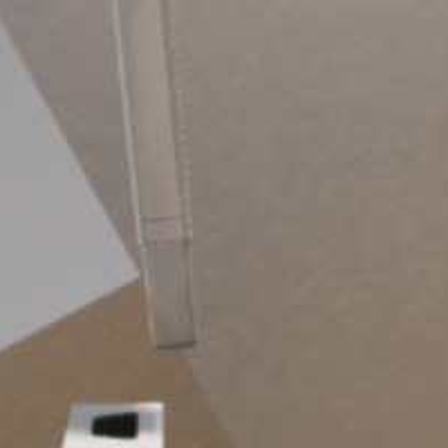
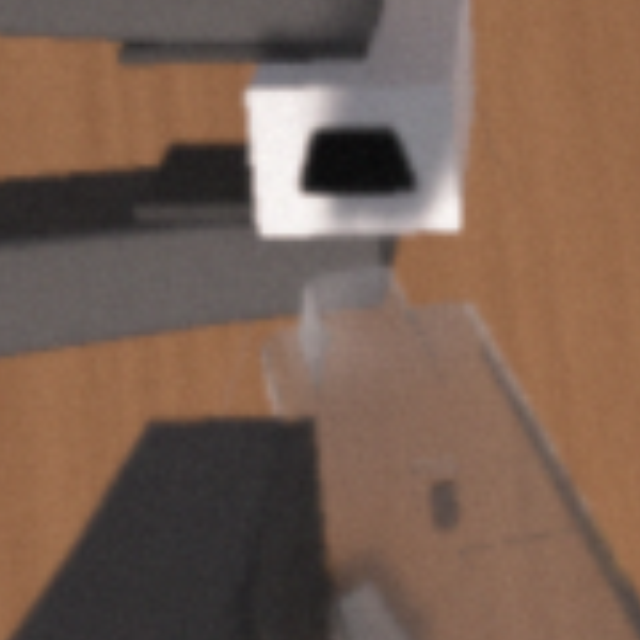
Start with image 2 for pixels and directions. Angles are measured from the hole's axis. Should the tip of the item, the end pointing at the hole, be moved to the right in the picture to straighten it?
Yes

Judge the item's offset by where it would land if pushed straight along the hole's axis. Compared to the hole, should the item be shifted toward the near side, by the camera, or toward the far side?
Toward the near side, 8.8 mm.

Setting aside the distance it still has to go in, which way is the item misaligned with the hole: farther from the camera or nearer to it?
Farther

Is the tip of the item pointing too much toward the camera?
No

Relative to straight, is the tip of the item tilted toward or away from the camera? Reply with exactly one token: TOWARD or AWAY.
AWAY

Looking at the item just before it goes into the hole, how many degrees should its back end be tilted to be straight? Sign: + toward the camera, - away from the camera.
-8°

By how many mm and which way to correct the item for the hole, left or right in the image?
2.5 mm left

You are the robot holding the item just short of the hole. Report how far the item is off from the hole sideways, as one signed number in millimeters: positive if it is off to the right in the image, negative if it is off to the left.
+2.5 mm
